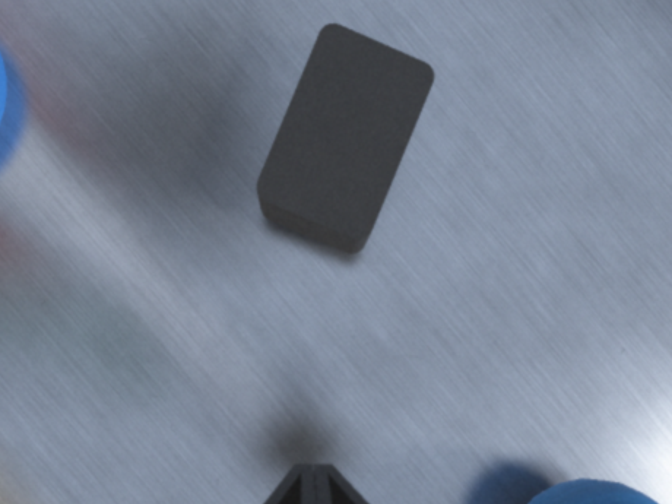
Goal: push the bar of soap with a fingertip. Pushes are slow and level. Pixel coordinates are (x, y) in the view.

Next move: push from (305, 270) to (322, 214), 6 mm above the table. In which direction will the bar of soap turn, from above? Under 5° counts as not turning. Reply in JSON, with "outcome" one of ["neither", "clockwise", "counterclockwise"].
{"outcome": "neither"}
